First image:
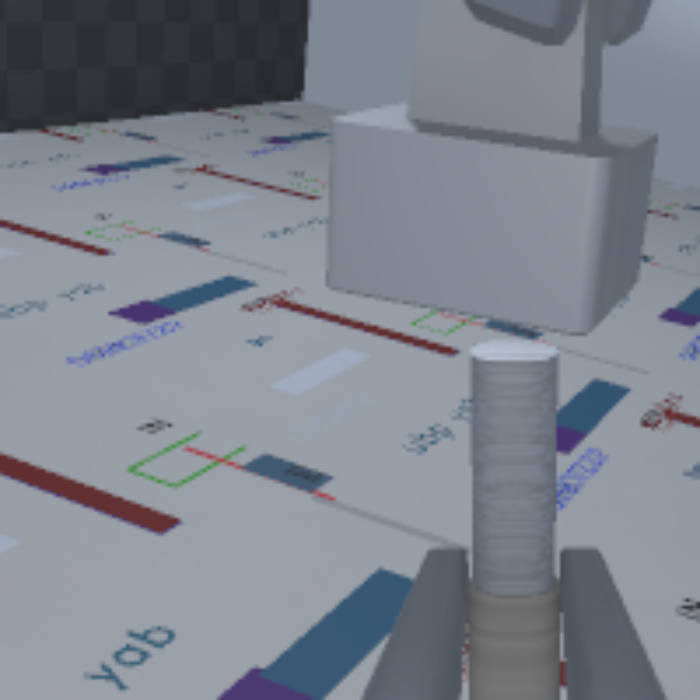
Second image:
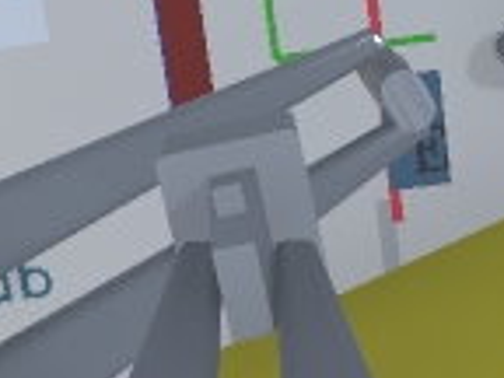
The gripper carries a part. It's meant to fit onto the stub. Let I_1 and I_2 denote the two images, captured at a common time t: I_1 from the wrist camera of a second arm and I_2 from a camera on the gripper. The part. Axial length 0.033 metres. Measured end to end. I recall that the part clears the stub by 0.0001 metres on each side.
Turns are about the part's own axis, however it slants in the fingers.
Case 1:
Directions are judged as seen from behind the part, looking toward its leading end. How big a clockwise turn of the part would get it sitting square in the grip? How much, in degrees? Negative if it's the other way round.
11.8
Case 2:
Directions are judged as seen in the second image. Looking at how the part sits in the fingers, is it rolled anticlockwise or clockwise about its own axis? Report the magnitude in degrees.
11.8° anticlockwise
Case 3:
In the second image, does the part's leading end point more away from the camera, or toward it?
Away
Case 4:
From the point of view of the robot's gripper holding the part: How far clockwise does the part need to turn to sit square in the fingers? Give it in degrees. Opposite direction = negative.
11.8
